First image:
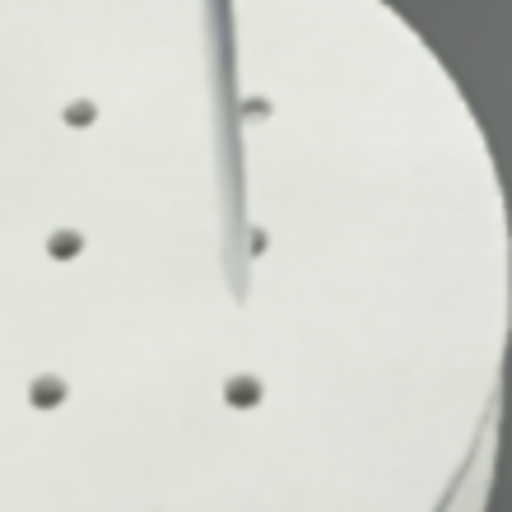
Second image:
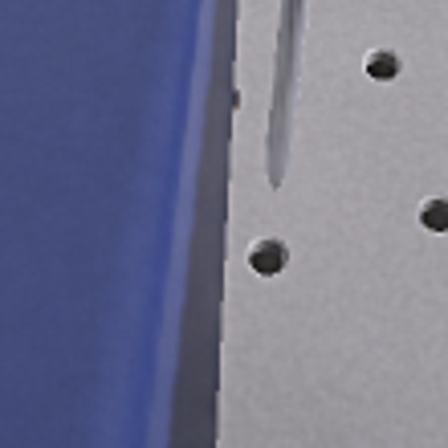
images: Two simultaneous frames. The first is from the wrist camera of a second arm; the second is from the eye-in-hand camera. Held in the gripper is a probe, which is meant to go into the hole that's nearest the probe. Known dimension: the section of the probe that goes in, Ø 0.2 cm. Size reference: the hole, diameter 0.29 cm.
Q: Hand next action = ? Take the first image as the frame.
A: It's lined up and straight, so guide it straight in.
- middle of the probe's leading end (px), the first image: (240, 305)
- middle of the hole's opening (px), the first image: (242, 390)
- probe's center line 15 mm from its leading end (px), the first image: (228, 155)
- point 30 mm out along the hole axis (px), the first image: (218, 96)
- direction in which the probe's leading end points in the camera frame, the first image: [0.09, 0.62, 0.78]
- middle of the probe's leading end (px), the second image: (275, 188)
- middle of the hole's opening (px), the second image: (267, 255)
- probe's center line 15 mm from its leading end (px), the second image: (287, 69)
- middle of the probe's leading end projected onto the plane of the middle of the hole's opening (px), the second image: (267, 260)
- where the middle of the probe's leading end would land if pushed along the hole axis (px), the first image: (247, 391)
